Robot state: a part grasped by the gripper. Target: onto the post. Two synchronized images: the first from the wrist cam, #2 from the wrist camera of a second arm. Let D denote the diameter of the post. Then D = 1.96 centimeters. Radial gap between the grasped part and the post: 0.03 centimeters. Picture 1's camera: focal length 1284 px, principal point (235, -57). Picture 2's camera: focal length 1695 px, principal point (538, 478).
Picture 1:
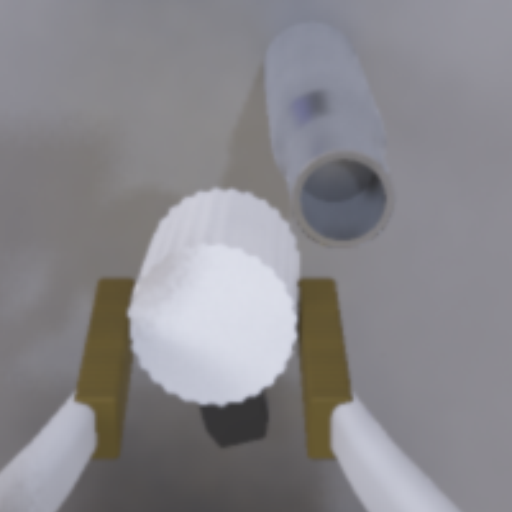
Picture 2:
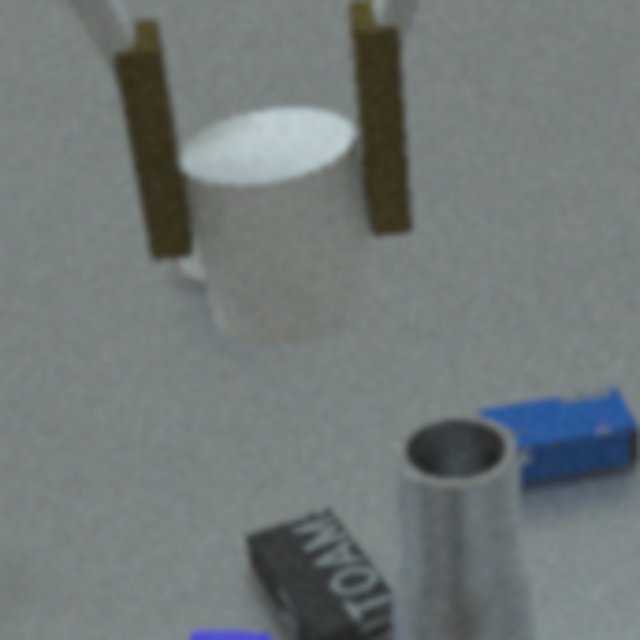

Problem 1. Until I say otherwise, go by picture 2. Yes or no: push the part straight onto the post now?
No. Tilt the part's rear end 4° to the right and 3° toward the viewer, pivoting on its leading end. Shift the part 22 mm to the right. Then guide it straight on.
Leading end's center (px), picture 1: (224, 260)
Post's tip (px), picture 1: (343, 200)
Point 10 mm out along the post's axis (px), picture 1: (348, 221)
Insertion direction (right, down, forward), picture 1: [-0.01, -0.18, 0.98]
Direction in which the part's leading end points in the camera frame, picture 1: [0.06, -0.13, 0.99]
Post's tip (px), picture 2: (456, 448)
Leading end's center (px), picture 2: (297, 301)
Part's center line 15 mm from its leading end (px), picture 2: (279, 208)
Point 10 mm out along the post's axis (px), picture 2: (453, 396)
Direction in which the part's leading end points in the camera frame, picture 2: [0.09, 0.81, 0.58]
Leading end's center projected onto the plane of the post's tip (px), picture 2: (315, 460)
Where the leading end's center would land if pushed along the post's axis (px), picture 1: (224, 194)
